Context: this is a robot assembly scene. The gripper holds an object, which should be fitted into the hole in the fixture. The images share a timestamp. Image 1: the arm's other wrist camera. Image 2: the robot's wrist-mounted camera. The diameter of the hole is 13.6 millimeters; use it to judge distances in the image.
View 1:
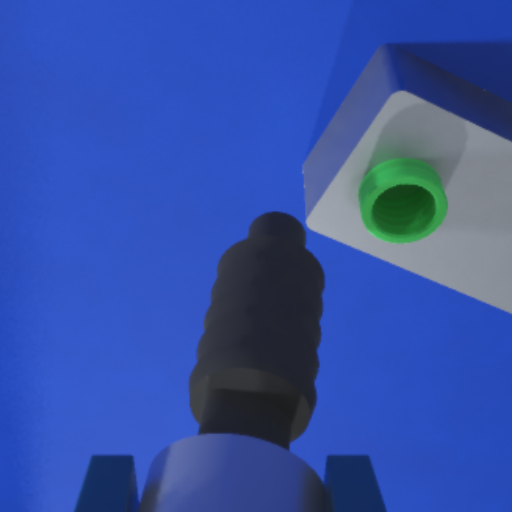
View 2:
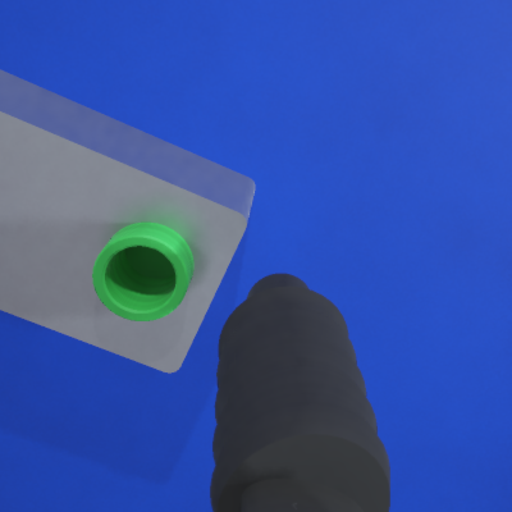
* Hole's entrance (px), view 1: (404, 211)
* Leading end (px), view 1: (277, 234)
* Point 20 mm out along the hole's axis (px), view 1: (418, 272)
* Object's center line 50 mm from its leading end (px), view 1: (245, 432)
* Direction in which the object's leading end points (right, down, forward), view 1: [0.15, -0.58, 0.80]
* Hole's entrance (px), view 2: (140, 279)
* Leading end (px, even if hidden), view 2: (279, 302)
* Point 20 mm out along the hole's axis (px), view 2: (108, 336)
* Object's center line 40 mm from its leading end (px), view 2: (300, 470)
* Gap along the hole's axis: 9.5 mm
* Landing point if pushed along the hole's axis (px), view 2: (280, 277)
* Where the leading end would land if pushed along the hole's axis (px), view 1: (277, 206)
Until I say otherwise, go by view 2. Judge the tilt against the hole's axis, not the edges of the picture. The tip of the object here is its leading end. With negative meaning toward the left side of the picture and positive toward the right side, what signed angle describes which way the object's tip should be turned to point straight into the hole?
+5°
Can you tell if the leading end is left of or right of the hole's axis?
Right
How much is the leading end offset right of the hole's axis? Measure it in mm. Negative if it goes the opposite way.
25.8
